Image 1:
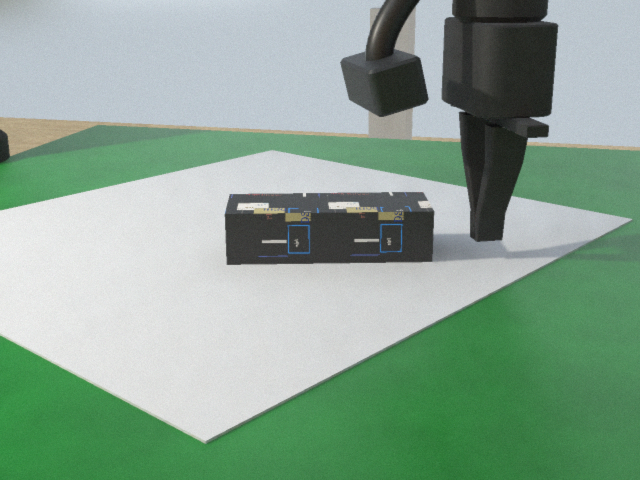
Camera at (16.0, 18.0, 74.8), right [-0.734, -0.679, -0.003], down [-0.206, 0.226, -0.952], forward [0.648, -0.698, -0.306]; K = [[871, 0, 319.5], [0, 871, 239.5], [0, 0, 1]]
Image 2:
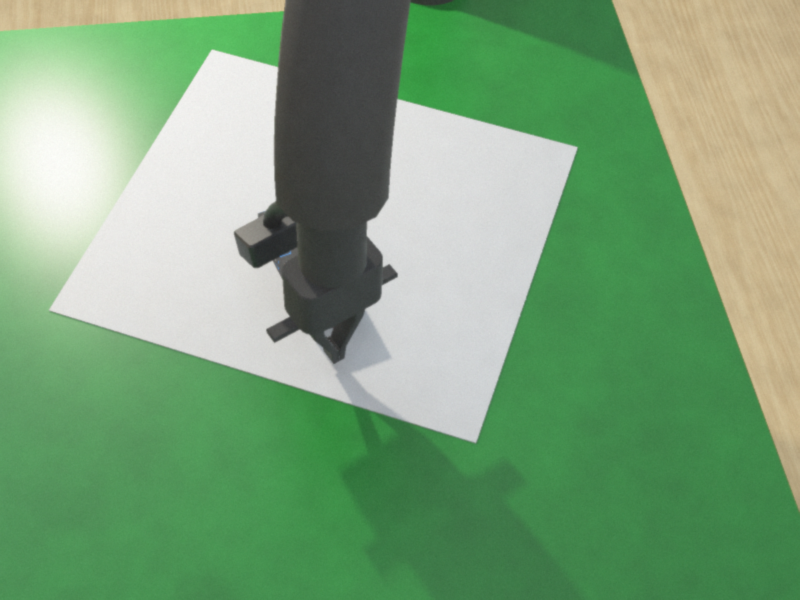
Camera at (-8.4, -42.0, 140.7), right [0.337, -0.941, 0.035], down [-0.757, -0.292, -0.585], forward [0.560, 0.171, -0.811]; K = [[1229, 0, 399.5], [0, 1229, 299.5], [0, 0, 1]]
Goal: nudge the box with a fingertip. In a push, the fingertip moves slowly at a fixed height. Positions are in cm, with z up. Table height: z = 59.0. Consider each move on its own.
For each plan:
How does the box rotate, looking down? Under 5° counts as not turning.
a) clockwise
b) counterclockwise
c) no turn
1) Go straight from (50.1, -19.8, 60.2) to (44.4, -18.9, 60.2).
a
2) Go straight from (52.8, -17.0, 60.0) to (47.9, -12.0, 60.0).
b
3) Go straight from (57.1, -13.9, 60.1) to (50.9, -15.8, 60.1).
b
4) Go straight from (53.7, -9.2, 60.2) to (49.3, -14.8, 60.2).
c
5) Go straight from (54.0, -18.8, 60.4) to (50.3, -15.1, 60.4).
b
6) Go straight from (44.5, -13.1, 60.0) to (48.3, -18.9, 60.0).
b
